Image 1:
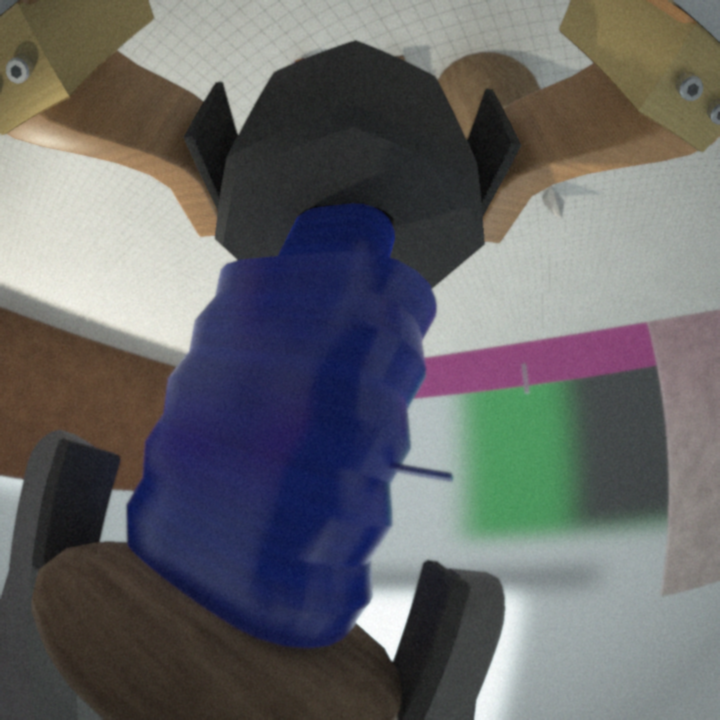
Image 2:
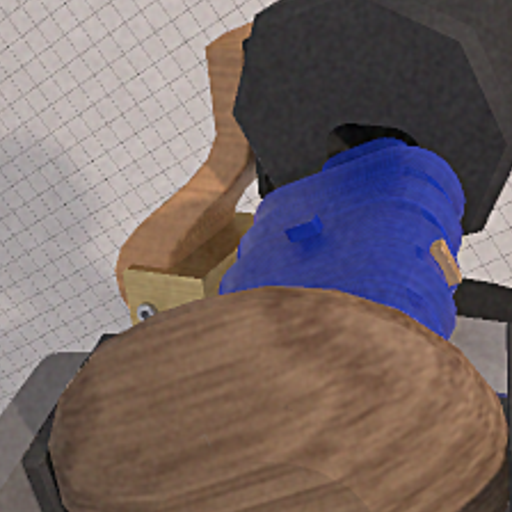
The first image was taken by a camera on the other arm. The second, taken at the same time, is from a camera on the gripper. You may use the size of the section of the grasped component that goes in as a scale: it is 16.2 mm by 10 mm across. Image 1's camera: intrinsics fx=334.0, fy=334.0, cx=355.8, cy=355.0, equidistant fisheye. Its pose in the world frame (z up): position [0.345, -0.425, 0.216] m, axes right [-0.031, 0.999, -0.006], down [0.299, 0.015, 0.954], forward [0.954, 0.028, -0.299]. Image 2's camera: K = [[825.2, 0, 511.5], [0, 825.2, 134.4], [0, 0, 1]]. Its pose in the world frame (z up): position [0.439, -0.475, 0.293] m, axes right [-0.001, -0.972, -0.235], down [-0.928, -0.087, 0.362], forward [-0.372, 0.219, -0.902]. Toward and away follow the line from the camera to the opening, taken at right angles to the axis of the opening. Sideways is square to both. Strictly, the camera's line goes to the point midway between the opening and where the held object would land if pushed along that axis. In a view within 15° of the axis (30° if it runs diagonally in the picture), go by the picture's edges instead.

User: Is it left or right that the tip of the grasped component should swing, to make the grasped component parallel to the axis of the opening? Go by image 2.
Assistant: Right
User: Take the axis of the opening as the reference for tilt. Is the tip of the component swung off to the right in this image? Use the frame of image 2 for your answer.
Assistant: No.
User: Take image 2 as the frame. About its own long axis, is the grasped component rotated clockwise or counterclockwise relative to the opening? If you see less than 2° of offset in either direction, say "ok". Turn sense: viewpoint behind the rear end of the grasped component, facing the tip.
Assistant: Counterclockwise
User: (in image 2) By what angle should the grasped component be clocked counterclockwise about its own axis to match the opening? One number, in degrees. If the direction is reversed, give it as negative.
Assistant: -21
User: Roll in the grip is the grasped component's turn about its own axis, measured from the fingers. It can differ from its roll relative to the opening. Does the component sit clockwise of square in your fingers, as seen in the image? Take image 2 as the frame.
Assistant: No
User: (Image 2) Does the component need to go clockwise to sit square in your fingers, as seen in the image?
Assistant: Yes
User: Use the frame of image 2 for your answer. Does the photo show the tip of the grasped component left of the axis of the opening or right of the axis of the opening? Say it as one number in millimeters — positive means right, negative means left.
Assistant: 1.3
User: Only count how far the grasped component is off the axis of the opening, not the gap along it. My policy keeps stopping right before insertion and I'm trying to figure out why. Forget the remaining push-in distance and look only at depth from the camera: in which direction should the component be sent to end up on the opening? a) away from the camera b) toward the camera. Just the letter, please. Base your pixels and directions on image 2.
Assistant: b
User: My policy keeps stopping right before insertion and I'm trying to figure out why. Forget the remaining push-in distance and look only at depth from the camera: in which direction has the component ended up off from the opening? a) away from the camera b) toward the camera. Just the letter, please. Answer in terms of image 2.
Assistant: a
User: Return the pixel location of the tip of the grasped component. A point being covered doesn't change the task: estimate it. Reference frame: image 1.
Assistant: (344, 228)
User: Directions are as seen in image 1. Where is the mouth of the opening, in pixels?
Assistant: (345, 228)
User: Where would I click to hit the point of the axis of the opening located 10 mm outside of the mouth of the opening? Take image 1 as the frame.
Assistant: (343, 278)
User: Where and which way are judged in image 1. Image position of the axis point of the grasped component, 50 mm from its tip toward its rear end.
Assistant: (227, 582)
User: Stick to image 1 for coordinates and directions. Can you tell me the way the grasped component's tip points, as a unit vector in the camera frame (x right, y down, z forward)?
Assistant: [0.25, -0.89, 0.38]
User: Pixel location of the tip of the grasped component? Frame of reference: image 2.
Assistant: (371, 170)
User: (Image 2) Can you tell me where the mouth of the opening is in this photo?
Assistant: (373, 154)
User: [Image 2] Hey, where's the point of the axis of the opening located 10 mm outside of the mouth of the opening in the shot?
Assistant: (348, 185)
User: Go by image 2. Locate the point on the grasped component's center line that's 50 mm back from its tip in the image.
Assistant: (303, 409)
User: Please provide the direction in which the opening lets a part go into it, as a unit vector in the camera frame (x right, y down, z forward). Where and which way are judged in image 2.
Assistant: [0.23, -0.44, 0.87]
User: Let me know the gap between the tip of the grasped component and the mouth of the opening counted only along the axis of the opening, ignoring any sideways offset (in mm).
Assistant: 2.0 mm
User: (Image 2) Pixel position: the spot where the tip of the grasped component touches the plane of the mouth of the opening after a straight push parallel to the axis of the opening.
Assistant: (375, 164)
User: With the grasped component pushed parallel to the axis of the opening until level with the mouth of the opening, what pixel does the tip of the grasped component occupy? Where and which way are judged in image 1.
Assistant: (344, 220)
